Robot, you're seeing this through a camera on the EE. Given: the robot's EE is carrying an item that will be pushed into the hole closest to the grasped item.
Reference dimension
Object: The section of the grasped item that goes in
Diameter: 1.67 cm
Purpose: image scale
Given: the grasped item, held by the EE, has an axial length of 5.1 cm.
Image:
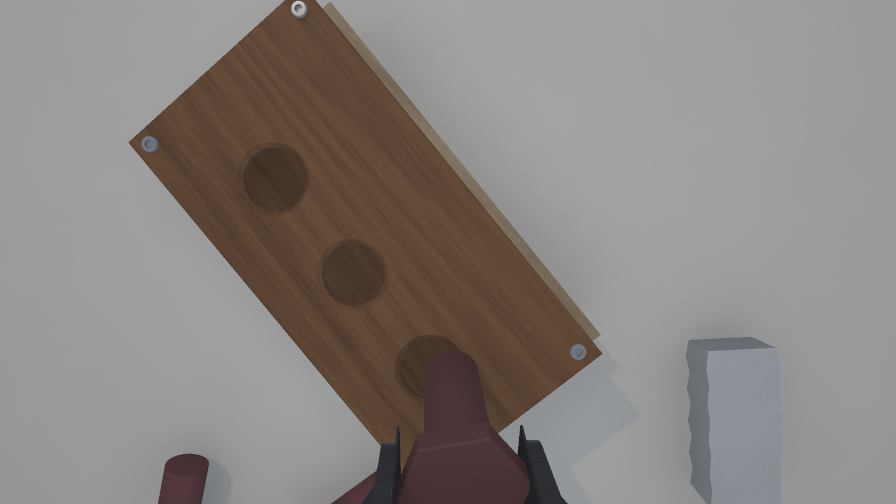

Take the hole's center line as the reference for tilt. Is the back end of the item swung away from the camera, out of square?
Yes

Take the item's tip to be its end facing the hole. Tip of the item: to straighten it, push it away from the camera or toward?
Away

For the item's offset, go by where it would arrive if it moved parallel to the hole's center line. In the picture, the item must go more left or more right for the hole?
More left

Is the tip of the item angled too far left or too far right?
Too far left

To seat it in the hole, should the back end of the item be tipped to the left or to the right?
left

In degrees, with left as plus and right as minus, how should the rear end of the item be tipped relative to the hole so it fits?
+7.5°
